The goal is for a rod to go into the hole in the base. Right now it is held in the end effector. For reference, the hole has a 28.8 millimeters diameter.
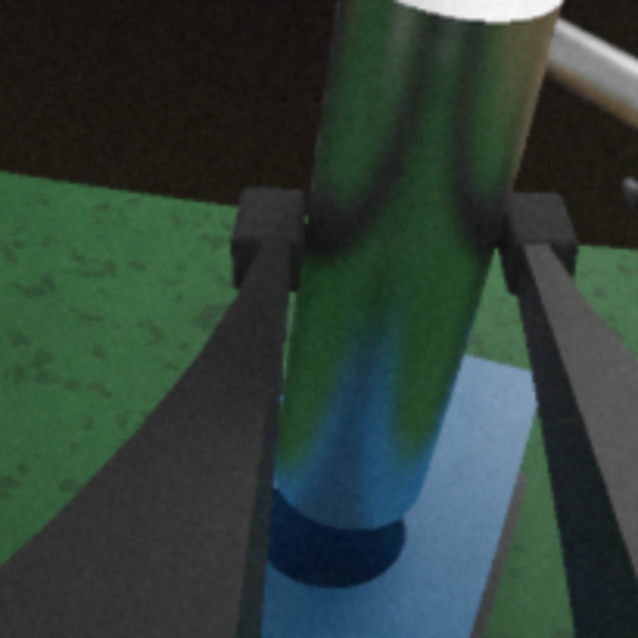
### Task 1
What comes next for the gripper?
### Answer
Tilt the rod's upper end 4 degrees to the left and 4 degrees away from the viewer, pivoting on its tip. Move the rod 2 mm to the left and 7 mm toward the viewer. Then guide it straight in.

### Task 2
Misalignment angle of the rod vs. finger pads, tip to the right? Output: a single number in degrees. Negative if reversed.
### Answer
-6

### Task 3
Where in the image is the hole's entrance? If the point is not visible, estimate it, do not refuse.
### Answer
(330, 528)

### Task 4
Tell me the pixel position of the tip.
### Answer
(348, 467)

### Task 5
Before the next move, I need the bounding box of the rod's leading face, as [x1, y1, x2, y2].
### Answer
[272, 411, 423, 529]

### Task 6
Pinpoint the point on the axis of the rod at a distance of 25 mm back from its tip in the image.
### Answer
(368, 381)

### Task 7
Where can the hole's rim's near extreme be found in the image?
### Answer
(323, 588)

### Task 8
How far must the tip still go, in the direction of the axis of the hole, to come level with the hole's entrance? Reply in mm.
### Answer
11 mm

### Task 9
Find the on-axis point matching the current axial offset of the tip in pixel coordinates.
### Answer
(333, 492)

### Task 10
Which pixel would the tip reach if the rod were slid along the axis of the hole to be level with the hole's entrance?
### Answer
(344, 503)

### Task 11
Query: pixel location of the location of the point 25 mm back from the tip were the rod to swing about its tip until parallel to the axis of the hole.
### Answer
(359, 373)

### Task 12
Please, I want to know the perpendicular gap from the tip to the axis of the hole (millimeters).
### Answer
7
